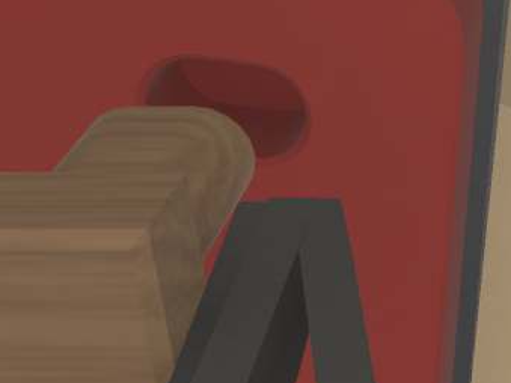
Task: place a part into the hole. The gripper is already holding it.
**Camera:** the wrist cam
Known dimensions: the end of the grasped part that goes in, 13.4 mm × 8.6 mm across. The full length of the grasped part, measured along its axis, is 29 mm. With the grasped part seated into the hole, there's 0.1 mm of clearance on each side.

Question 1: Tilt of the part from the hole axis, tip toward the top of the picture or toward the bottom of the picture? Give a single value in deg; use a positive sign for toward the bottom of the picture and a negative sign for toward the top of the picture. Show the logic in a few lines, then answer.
Tip at [170, 155]
20 mm back along its center line: [74, 287]
If it were straight, that would be at [81, 283]
The difference has a component of 5.0 px toward the bottom of the picture
At about 12.98 px/mm, that's 5.0 / 12.98 = 0.4 mm
Its rear end leans asin(0.4 / 20) = 1° that way, so its tip points toward the top of the picture
=> -1
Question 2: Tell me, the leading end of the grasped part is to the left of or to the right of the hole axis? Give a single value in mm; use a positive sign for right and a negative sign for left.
-0.9
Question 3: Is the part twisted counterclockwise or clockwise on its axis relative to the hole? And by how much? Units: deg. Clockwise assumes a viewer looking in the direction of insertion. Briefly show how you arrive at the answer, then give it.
Across its tip, its midline runs from [86, 155] to [253, 155]
Matched to the hole, that would run from [85, 143] to [254, 166]
So it's rolled about 9° counterclockwise
=> 9° counterclockwise
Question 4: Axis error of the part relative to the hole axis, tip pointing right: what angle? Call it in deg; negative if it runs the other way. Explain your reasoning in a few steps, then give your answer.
Tip at [170, 155]
20 mm back along its center line: [74, 287]
If it were straight, that would be at [81, 283]
The difference has a component of 7.9 px left
At about 14.81 px/mm, that's 7.9 / 14.81 = 0.5 mm
Its rear end leans asin(0.5 / 20) = 1° that way, so its tip points right
=> 1
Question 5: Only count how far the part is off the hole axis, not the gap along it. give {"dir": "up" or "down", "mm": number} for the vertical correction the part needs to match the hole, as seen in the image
{"dir": "down", "mm": 1.4}
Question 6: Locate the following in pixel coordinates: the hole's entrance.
[224, 112]
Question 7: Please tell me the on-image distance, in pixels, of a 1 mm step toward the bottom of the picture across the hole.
10.8
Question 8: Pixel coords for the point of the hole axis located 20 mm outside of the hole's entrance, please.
[151, 222]
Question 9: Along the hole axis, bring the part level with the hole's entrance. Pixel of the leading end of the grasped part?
[210, 97]
